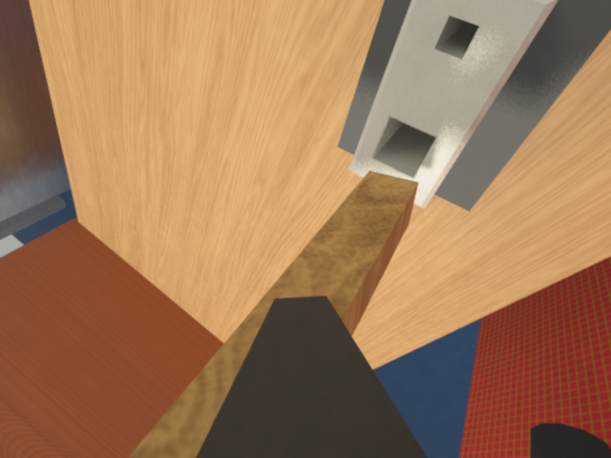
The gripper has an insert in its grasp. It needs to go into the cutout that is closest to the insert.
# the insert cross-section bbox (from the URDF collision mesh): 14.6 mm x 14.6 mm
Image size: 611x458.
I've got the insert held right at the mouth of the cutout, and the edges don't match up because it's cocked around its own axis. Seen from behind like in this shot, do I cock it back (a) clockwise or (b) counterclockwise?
a
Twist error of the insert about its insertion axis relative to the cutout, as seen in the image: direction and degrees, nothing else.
counterclockwise 15°
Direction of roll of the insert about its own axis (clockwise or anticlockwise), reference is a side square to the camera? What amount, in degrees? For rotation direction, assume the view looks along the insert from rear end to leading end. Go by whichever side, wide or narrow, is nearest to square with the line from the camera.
19 degrees anticlockwise
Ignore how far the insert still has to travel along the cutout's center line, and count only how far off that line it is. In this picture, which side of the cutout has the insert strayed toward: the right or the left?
It has strayed toward the right.
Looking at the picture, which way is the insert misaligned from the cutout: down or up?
Down
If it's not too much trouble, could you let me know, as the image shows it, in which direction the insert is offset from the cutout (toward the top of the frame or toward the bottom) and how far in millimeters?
Toward the bottom of the frame, 5.7 mm
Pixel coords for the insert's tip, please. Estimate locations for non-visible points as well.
(390, 196)
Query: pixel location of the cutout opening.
(401, 149)
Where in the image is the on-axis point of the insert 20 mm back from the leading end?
(367, 232)
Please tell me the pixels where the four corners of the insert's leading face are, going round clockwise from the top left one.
(372, 172), (415, 182), (407, 218), (368, 207)
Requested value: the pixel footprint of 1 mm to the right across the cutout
2.9
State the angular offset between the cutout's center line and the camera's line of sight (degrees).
26
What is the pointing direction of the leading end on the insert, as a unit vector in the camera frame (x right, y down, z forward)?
[0.49, -0.54, 0.68]
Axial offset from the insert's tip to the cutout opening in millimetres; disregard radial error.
22.0 mm
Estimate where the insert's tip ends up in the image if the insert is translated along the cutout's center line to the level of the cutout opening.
(409, 166)
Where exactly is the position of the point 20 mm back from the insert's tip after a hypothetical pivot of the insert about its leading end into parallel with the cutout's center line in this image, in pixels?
(367, 232)
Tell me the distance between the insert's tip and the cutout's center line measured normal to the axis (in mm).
6.9
